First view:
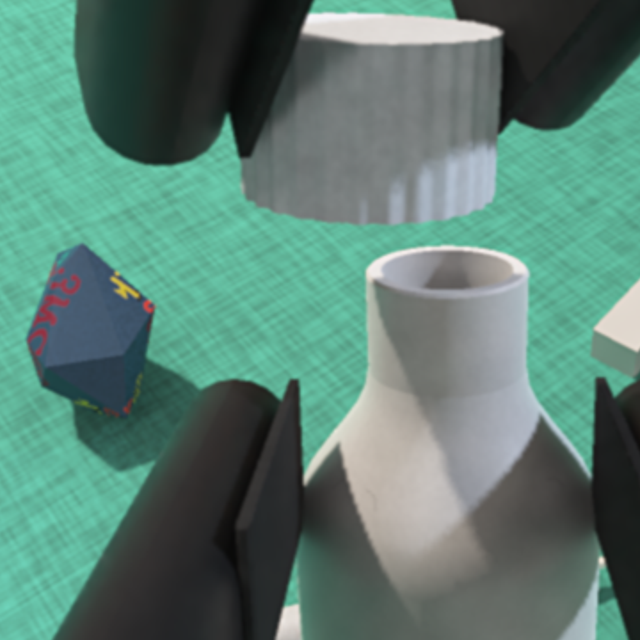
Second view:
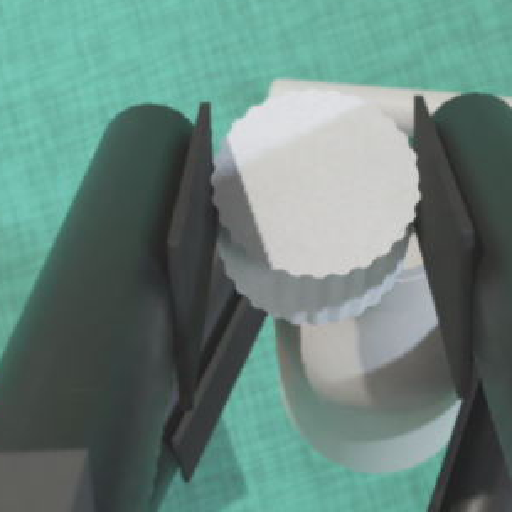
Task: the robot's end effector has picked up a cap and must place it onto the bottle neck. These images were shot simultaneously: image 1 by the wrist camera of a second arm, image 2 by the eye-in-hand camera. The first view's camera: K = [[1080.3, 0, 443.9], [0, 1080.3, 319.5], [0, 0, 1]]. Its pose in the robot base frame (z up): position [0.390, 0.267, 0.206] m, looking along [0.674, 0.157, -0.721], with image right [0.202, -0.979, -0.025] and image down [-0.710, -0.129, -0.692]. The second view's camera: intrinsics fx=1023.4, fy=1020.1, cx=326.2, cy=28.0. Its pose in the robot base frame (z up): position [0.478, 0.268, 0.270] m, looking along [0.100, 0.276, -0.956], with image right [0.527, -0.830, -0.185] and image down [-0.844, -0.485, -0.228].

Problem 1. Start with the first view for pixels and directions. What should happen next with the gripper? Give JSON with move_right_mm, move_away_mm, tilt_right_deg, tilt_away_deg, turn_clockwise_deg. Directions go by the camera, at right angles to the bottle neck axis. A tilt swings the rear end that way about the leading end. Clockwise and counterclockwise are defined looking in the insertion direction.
{"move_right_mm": 8.0, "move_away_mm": 10.9, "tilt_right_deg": -2, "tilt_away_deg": 1, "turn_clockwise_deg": 0}
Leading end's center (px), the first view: [369, 189]
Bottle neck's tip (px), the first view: [447, 268]
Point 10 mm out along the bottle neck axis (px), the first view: [447, 179]
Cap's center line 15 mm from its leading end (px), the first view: [370, 30]
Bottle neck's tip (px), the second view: [393, 221]
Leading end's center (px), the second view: [313, 232]
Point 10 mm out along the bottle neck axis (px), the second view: [398, 187]
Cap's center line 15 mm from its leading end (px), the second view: [316, 179]
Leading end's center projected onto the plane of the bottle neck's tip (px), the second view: [313, 269]
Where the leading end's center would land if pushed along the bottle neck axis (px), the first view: [372, 302]
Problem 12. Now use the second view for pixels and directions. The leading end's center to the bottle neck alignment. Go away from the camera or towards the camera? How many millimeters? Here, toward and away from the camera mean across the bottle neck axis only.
Away, 8.1 mm
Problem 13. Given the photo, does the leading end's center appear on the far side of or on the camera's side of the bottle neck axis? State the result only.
Camera's side
